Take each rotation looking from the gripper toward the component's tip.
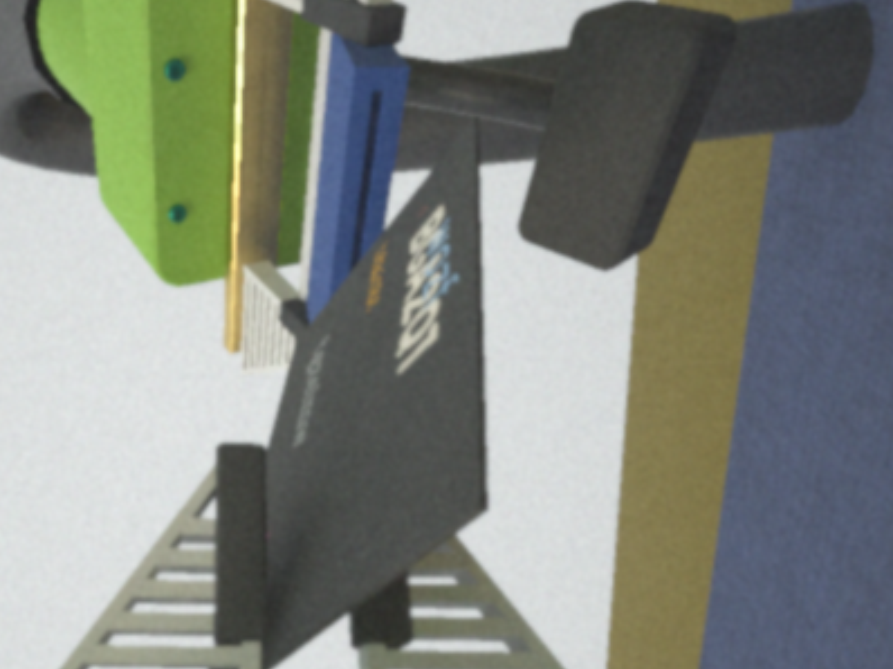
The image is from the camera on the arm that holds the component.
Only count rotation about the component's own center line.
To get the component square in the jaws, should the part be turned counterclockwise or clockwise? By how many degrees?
Counterclockwise, 27°
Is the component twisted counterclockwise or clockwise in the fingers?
Clockwise
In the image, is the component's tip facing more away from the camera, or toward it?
Away
